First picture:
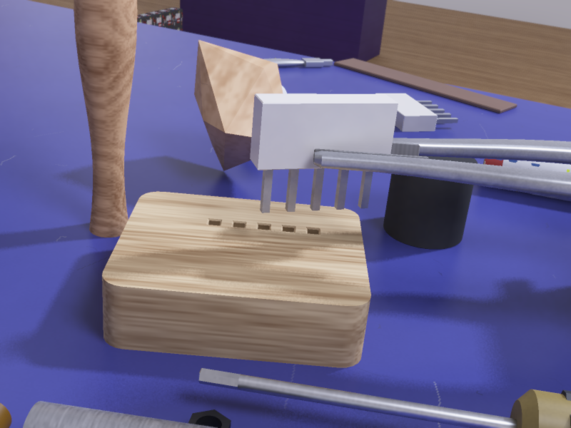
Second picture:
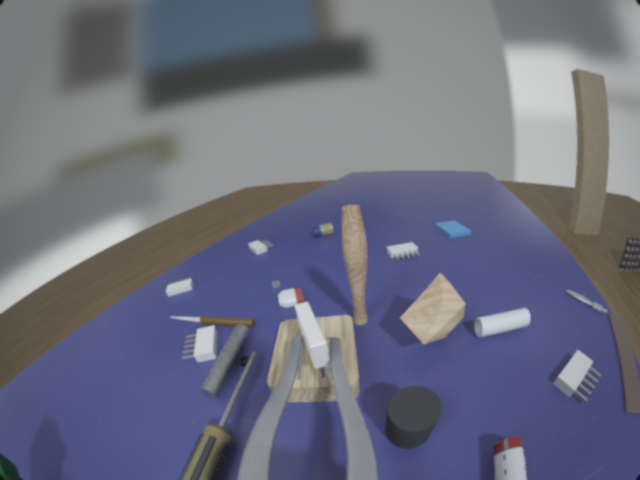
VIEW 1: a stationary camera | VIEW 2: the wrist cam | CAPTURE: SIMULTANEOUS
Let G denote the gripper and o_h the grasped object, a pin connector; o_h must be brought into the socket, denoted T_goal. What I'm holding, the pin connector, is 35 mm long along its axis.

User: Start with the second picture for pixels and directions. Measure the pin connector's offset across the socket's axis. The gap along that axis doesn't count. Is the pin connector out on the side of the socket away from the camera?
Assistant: No
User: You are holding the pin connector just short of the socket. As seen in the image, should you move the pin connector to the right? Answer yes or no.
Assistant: Yes
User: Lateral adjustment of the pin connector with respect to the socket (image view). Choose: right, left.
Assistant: Right
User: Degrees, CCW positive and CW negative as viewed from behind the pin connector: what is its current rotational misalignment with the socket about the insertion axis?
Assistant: 18°
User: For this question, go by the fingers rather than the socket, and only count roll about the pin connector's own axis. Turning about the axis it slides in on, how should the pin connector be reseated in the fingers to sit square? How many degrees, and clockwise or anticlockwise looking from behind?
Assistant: 18 degrees clockwise
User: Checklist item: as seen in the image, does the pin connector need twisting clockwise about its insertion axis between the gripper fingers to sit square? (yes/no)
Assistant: Yes
